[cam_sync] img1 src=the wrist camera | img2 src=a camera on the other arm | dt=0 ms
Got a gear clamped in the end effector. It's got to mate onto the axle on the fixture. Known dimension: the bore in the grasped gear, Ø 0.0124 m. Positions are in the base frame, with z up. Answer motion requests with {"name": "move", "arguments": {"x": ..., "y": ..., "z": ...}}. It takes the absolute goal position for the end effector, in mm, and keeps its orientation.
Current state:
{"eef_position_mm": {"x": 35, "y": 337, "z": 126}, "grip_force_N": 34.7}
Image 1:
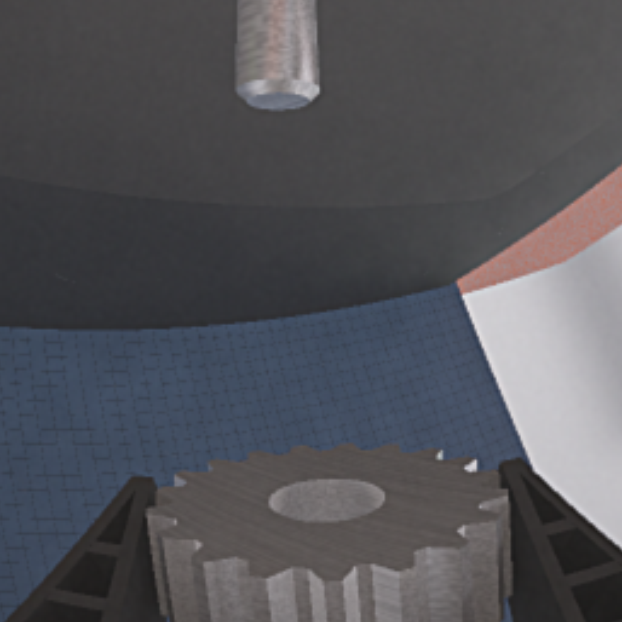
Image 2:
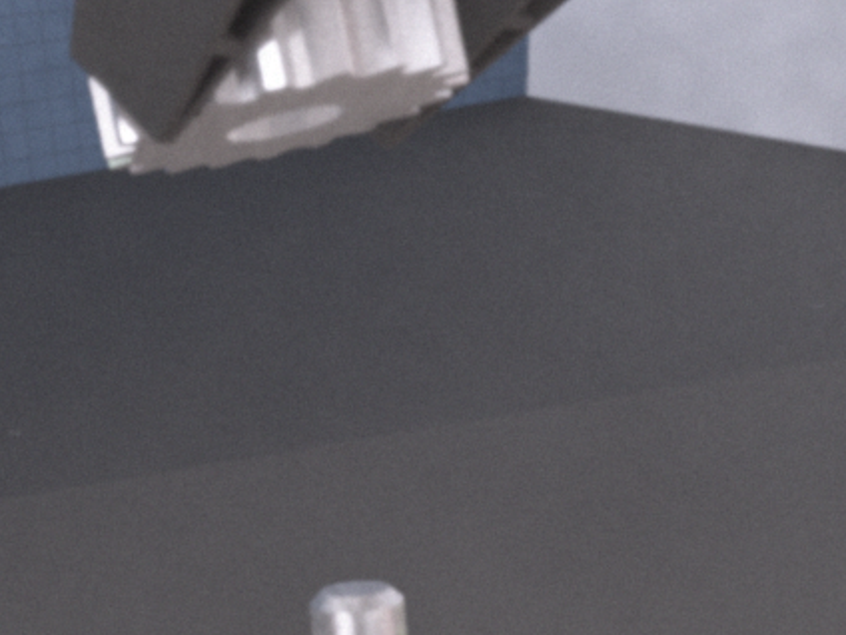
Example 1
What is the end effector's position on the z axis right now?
126 mm
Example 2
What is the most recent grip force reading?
34.7 N
